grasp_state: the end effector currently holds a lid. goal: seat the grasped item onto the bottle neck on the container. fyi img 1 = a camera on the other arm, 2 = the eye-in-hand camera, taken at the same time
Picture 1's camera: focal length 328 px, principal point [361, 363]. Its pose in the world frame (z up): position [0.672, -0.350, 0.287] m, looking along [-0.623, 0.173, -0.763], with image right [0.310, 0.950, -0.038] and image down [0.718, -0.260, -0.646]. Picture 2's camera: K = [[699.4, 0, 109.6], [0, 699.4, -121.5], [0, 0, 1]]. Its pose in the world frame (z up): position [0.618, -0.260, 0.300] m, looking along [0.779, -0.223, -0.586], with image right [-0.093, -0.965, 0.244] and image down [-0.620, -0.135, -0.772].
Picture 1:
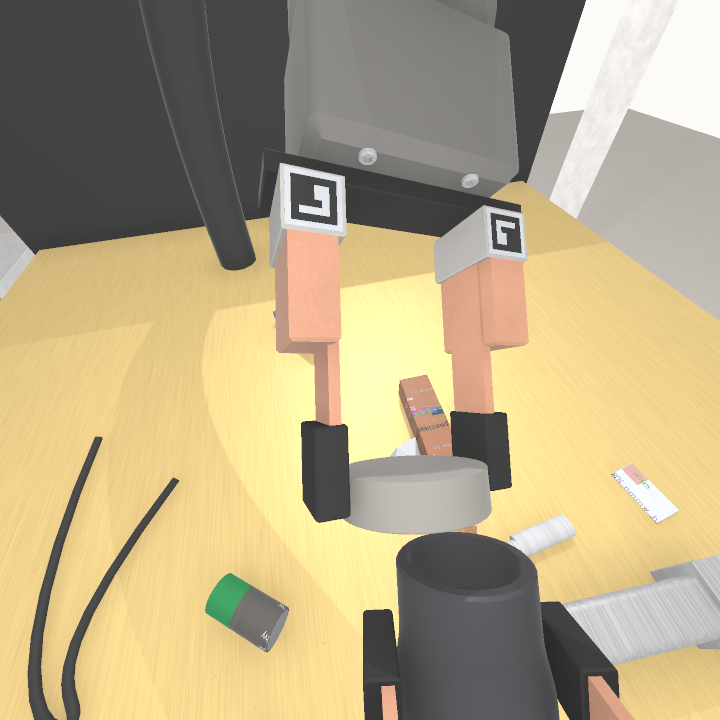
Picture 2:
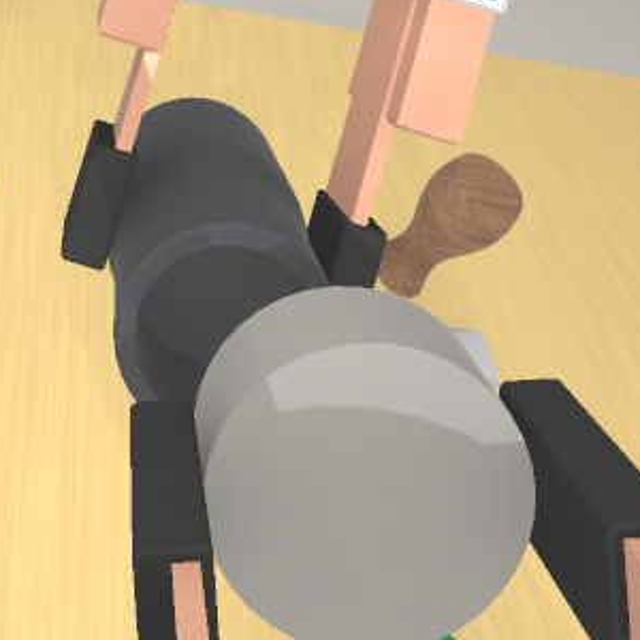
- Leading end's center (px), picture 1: [413, 506]
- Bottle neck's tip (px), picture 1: [462, 558]
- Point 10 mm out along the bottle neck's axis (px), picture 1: [459, 524]
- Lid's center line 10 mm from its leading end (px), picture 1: [410, 473]
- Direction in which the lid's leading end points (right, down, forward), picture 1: [0.06, 0.99, -0.14]
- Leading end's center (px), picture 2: [340, 426]
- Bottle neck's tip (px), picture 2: [228, 338]
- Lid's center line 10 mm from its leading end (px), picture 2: [363, 486]
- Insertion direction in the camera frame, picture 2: [0.01, -0.02, 1.00]
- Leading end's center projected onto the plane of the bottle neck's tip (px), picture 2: [311, 350]
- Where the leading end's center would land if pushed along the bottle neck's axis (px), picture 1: [416, 564]
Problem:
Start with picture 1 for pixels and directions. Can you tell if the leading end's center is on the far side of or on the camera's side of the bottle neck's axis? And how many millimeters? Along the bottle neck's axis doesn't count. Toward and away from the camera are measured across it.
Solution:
Camera's side, 5.2 mm
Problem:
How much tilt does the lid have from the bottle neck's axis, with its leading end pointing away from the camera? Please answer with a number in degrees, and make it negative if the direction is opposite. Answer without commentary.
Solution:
-2.0
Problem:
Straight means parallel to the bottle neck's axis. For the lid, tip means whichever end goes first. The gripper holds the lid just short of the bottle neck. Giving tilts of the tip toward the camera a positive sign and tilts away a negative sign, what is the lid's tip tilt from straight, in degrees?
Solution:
+2.0°
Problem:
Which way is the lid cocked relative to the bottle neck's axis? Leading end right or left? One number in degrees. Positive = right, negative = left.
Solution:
1.2
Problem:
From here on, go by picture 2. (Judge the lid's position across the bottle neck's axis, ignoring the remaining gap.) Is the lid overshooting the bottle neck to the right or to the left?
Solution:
right
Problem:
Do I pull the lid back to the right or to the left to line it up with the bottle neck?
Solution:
left
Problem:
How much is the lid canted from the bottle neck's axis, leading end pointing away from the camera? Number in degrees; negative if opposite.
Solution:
-2.2
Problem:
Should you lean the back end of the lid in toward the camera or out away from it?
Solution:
toward
